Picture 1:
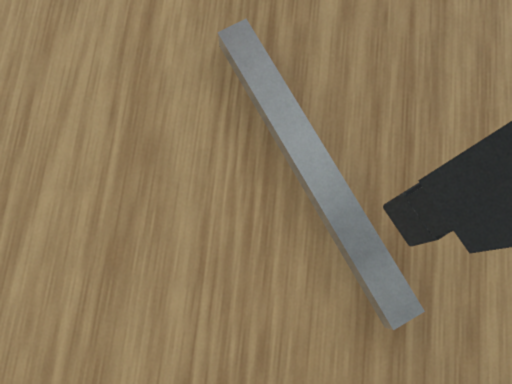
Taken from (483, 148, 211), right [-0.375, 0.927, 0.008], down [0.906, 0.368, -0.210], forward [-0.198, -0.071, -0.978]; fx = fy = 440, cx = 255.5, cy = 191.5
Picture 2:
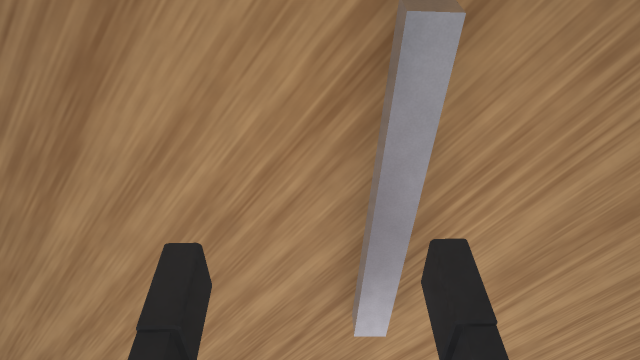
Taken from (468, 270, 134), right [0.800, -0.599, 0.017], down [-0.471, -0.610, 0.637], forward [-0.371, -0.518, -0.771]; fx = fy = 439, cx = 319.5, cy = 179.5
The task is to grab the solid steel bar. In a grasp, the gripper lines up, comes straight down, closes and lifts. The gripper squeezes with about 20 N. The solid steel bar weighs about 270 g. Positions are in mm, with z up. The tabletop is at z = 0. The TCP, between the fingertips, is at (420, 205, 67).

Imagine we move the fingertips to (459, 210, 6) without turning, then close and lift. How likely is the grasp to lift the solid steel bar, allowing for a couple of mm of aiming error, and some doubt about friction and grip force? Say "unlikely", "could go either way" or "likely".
likely

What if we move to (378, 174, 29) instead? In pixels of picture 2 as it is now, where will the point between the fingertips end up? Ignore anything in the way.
(275, 271)

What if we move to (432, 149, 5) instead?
(421, 201)

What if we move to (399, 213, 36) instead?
(243, 197)

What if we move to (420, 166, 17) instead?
(378, 211)

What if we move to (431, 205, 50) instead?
(348, 196)

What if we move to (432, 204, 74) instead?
(364, 270)

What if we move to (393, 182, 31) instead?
(292, 246)

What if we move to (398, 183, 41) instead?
(303, 262)
